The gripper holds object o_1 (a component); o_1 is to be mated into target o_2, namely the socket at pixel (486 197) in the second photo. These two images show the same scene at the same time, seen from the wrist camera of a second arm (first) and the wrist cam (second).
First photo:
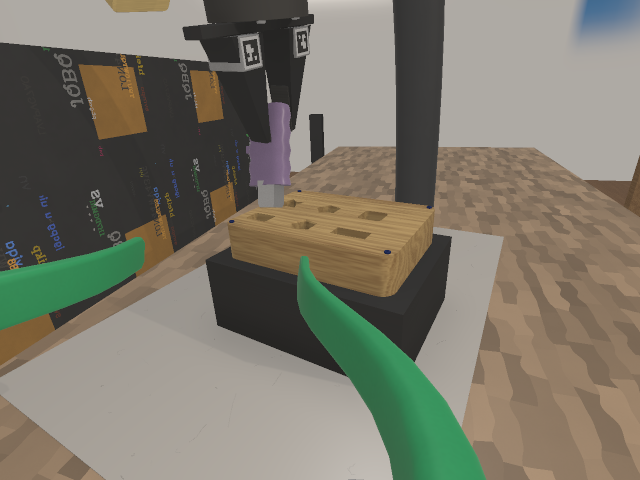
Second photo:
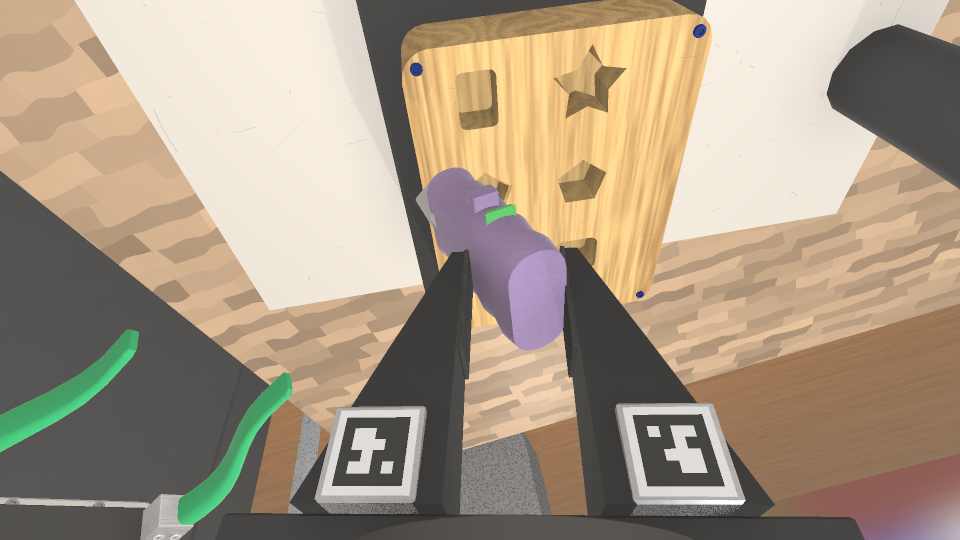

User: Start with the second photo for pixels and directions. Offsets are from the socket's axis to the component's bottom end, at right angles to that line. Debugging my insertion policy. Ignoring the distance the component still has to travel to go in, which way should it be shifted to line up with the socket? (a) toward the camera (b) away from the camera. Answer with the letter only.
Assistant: b
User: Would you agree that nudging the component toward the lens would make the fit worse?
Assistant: Yes
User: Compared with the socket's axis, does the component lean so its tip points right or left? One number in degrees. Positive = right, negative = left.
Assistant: -18
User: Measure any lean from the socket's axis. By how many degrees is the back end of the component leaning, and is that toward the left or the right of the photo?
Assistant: 18°, toward the right.
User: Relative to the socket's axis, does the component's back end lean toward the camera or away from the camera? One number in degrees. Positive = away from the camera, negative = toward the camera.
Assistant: -7
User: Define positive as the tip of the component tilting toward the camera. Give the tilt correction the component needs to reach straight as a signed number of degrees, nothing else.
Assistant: 7
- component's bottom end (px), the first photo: (270, 207)
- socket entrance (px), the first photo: (302, 224)
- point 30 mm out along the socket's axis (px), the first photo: (300, 185)
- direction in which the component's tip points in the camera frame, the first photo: [0.00, 1.00, 0.07]
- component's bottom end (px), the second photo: (439, 197)
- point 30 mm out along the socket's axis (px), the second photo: (498, 243)
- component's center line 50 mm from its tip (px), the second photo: (503, 265)
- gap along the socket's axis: 17 mm
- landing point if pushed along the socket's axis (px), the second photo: (436, 172)
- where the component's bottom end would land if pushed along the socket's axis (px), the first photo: (272, 229)
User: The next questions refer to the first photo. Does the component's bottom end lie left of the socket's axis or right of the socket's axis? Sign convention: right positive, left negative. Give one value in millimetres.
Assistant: -22
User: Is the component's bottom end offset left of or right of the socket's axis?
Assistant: left
